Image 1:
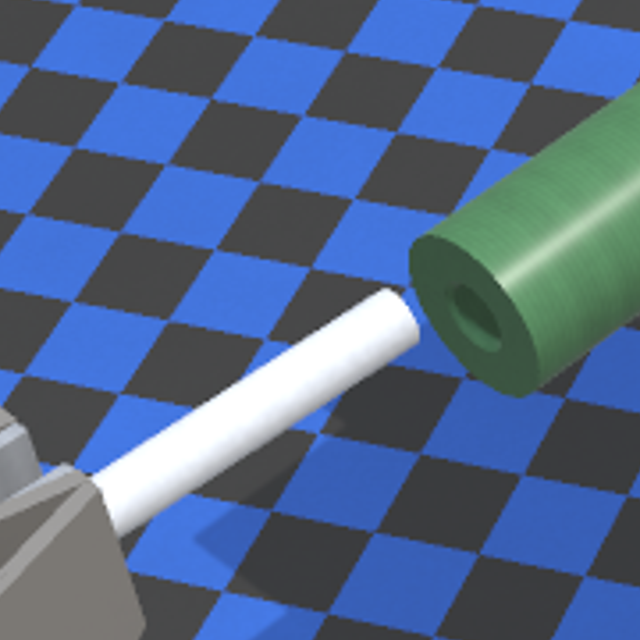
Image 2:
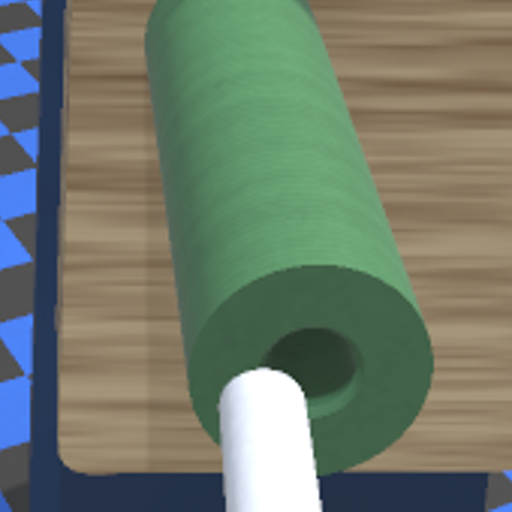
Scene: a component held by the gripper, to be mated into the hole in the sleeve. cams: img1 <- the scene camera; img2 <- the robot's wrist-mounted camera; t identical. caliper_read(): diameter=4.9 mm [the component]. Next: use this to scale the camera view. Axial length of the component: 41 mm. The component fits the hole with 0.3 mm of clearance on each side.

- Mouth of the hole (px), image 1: (473, 317)
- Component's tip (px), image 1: (399, 316)
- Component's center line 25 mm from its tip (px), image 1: (129, 492)
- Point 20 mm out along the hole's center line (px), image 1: (271, 462)
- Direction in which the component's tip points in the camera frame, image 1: [0.72, -0.53, 0.44]
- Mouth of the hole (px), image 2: (311, 372)
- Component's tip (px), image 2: (262, 406)
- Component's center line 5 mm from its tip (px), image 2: (269, 470)
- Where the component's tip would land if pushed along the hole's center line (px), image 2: (252, 358)
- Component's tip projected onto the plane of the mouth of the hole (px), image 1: (440, 287)

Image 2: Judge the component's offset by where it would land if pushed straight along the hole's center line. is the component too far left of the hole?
yes

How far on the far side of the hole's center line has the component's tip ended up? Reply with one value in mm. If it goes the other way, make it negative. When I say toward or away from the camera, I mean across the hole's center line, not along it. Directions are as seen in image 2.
-1.8

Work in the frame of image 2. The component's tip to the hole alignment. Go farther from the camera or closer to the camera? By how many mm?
Farther, 1.8 mm
